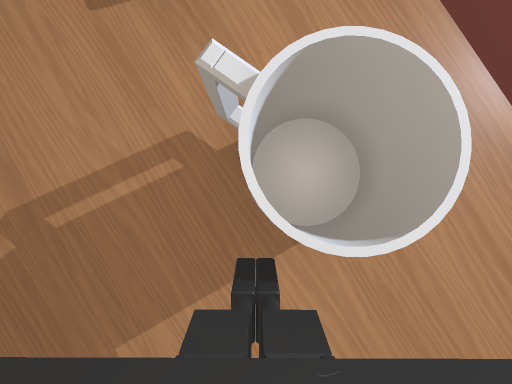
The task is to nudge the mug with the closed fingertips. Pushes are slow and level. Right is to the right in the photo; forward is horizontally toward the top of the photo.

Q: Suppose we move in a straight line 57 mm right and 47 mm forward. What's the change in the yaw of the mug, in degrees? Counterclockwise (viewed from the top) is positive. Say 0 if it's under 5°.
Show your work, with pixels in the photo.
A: The push goes from [255, 278] to [375, 179].
In the photo, it goes mostly right.
The center of mass is at [309, 156]. Projected to the push's height, it's at [317, 150].
The push's line passes below the center of mass.
Pushing right, below the center of mass, turns it counterclockwise.
Answer: 50
